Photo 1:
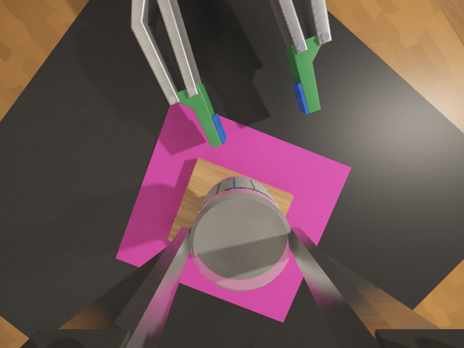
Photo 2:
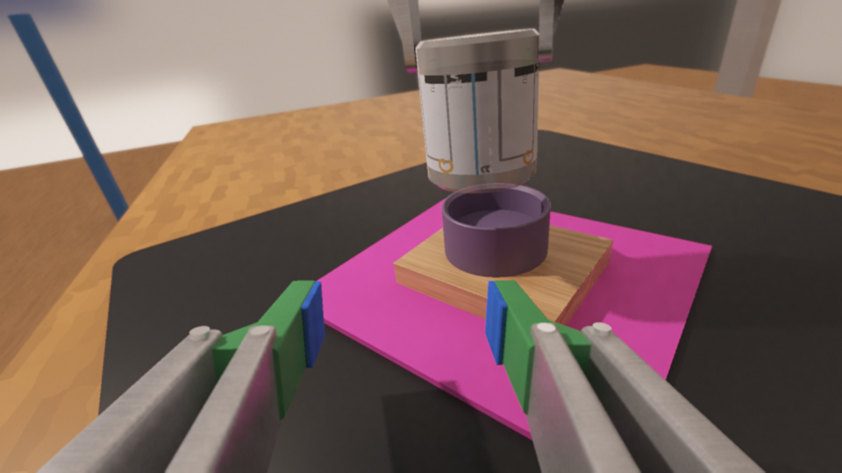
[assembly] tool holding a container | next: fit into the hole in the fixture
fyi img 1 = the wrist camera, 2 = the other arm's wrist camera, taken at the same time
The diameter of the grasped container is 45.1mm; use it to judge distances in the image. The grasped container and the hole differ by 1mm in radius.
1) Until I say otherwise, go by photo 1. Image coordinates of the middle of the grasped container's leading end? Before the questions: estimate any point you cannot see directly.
[237, 209]
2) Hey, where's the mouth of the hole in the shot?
[234, 230]
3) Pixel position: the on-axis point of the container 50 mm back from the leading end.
[240, 241]
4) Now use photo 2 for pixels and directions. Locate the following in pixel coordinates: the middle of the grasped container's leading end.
[481, 175]
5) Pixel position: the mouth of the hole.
[494, 203]
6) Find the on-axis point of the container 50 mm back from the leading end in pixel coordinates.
[476, 46]
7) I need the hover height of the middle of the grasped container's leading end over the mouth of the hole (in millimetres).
23.0 mm
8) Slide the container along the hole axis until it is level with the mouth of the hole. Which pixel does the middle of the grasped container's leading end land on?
[482, 223]
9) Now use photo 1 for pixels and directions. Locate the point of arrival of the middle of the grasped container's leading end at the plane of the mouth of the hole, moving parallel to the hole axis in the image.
[237, 202]
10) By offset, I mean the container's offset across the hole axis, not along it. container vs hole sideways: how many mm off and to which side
1.9 mm, right
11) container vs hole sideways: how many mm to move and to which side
1.9 mm, left
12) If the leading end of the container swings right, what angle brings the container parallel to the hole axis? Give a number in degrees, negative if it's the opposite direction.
1.4
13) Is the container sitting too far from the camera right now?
No
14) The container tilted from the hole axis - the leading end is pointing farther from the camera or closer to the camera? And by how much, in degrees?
Closer, 2.6 degrees
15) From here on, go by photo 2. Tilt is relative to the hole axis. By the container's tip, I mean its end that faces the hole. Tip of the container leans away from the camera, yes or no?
No
